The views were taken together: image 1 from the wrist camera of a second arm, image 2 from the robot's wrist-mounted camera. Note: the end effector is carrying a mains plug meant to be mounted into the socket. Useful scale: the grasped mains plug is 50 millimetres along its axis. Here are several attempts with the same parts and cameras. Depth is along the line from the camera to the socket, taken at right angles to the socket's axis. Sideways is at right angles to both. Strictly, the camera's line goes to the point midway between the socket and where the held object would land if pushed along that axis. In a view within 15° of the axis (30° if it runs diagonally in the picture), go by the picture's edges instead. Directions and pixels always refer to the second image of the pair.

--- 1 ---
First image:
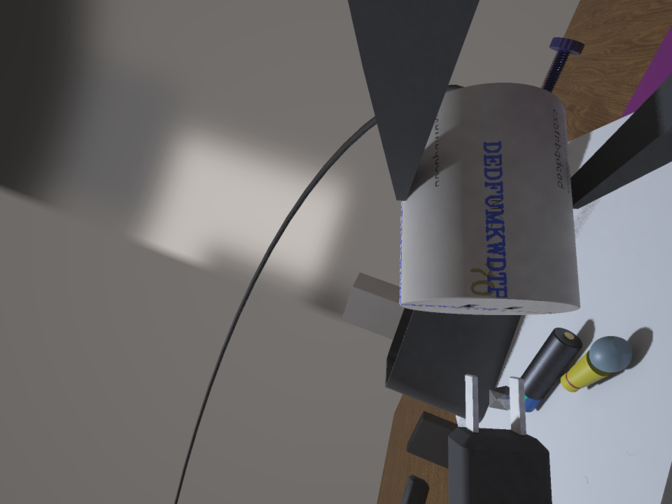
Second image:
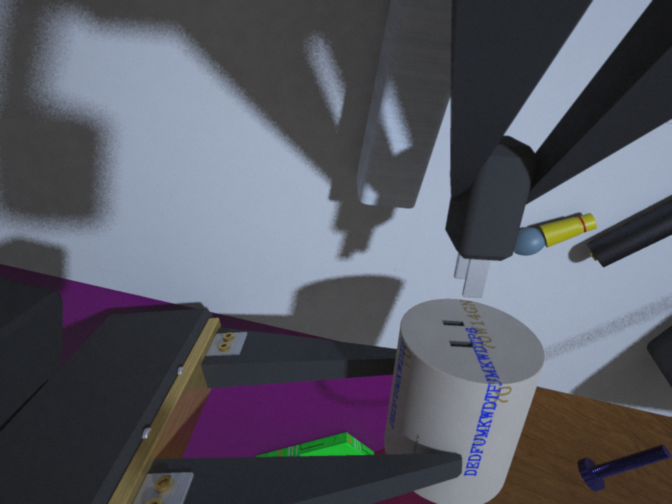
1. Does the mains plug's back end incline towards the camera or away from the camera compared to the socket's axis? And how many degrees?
0.0°
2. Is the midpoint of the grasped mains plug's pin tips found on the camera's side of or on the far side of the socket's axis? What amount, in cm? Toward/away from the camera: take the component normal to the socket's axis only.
0.00 cm
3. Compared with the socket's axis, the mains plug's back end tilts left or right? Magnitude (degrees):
0.0°
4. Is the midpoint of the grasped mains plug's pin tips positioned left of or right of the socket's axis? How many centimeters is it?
0.00 cm

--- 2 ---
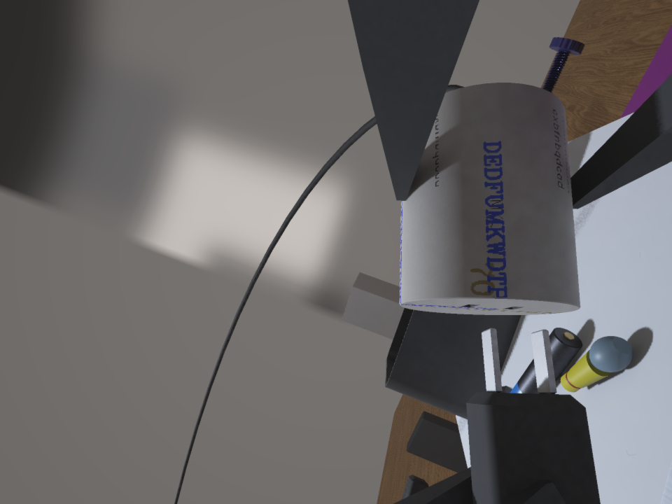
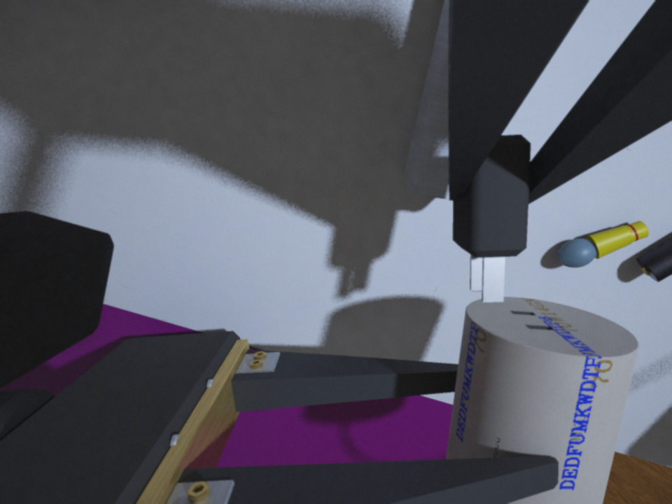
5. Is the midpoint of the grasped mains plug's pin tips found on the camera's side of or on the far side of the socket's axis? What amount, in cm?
Camera's side, 0.68 cm
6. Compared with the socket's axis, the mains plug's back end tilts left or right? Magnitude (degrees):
Left, 6.0°
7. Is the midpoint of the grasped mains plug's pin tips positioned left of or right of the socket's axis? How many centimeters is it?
Left, 1.46 cm

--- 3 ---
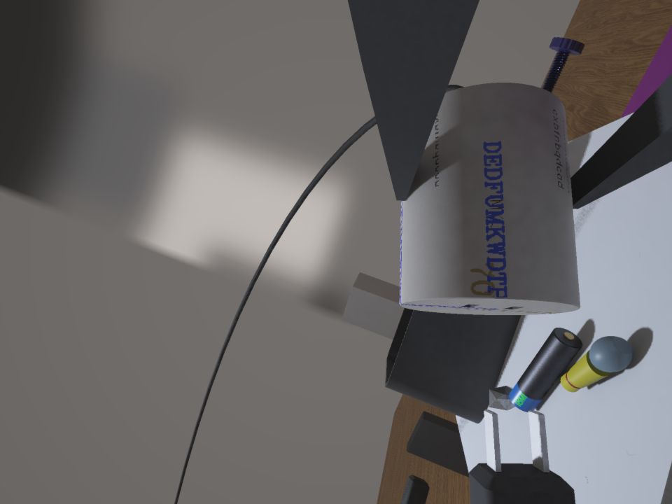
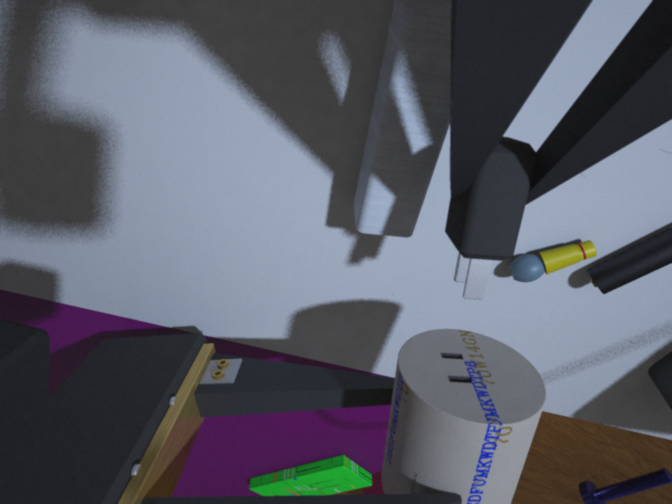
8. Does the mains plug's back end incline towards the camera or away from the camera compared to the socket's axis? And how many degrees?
Away, 2.2°
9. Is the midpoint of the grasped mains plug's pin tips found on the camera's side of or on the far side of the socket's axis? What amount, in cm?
Far side, 0.50 cm
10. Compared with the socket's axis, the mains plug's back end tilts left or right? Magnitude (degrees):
Left, 0.4°
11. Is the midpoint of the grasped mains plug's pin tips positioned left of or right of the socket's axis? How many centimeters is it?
Left, 0.16 cm

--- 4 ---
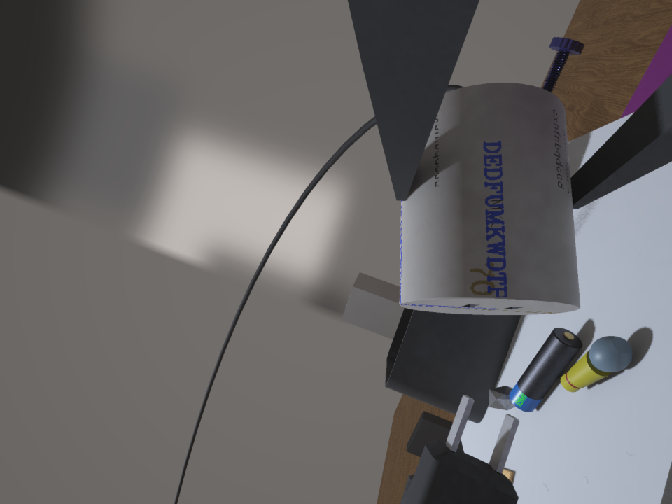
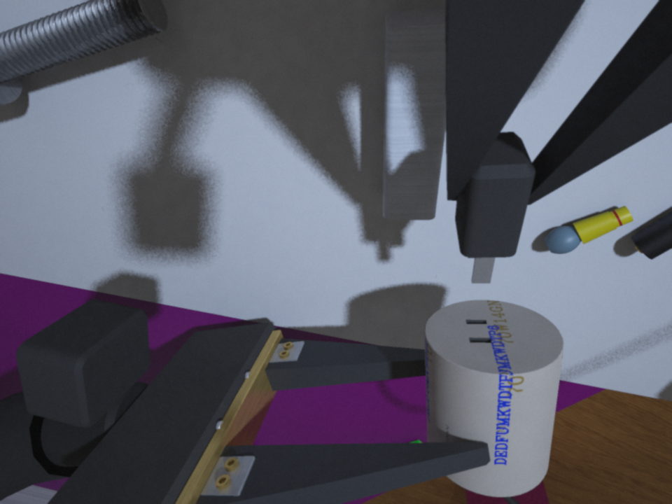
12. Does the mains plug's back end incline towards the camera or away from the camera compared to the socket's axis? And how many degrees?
Towards, 20.1°
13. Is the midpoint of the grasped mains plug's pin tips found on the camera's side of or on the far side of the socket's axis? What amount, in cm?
Camera's side, 0.15 cm
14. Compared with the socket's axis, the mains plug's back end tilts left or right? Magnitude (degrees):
Right, 4.9°
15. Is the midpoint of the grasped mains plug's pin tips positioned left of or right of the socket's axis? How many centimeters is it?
Left, 0.07 cm
